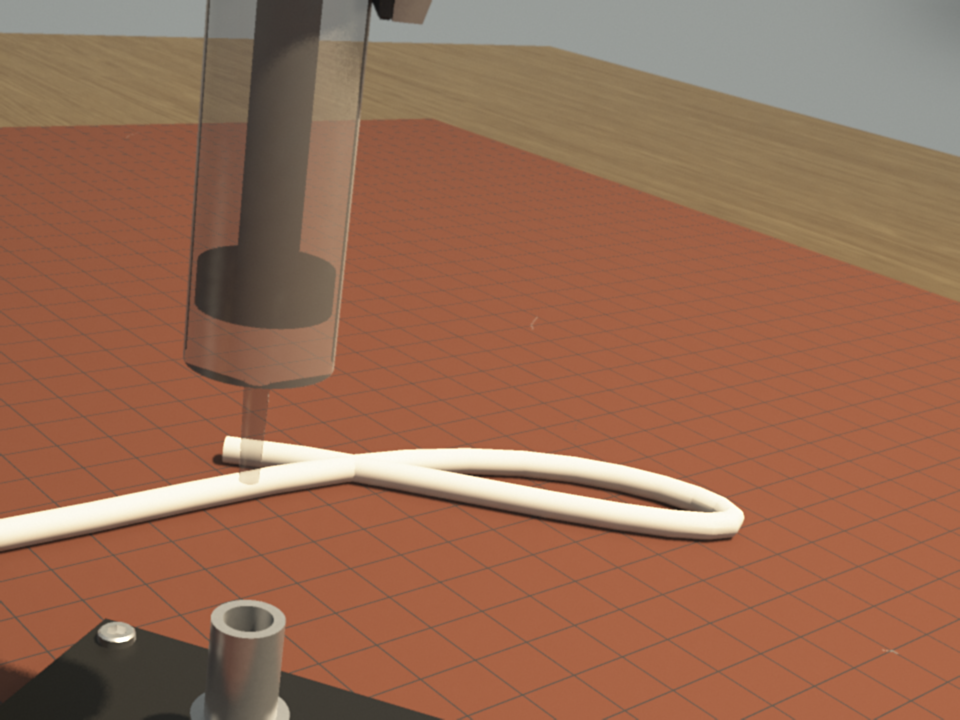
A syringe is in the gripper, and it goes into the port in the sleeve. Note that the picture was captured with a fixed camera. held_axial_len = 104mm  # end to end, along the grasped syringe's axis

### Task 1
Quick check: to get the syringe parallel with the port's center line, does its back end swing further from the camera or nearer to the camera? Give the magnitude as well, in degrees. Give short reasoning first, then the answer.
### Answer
Tip at [248, 480]
50 mm back along its center line: [277, 140]
If it were straight, that would be at [277, 140]
The difference has a component of 0.0 px further from the camera
At about 1.53 px/mm, that's 0.0 / 1.53 = 0.0 mm
Its back end leans asin(0.0 / 50) = 0° that way
Answer: 0°
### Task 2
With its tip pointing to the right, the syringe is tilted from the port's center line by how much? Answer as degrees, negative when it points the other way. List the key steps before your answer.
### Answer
Tip at [248, 480]
50 mm back along its center line: [277, 140]
If it were straight, that would be at [277, 140]
The difference has a component of 0.0 px to the right
At about 7.59 px/mm, that's 0.0 / 7.59 = 0.0 mm
Its back end leans asin(0.0 / 50) = 0° that way
Answer: 0
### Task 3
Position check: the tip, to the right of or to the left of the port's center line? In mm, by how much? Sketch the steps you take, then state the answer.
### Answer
Tip at [248, 480], port at [248, 618]
Gap along the axis ≈ 22.5 mm
Pushed straight in, it lands at [237, 616]
Its miss has a component of 11.5 px to the left
Scale that way ≈ 6.73 px/mm
Offset = 11.5 / 6.73 = 1.7 mm
Answer: Left, 1.7 mm
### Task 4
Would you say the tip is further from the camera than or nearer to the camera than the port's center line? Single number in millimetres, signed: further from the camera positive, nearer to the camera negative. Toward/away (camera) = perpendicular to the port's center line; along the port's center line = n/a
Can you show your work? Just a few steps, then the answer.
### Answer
Tip at [248, 480], port at [248, 618]
Gap along the axis ≈ 22.5 mm
Pushed straight in, it lands at [237, 616]
Its miss has a component of 1.9 px further from the camera
Scale that way ≈ 3.43 px/mm
Offset = 1.9 / 3.43 = 0.6 mm
Answer: 0.6
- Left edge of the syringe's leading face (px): [238, 479]
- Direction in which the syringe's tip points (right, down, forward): [-0.13, 0.93, 0.34]
